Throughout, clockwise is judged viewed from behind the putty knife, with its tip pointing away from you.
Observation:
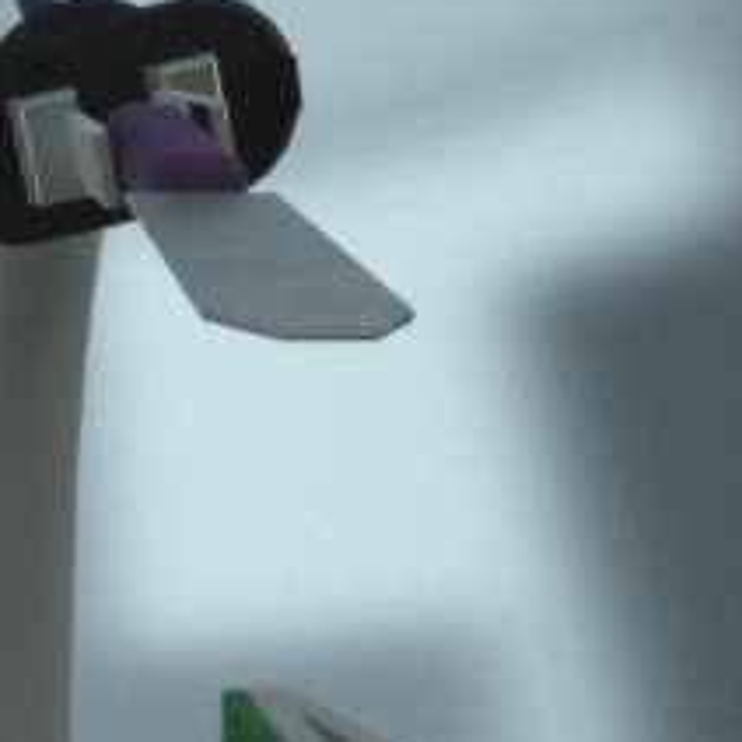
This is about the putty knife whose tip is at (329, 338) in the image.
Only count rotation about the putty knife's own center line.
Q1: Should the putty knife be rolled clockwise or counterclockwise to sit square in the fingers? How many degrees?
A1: 13.6 deg clockwise
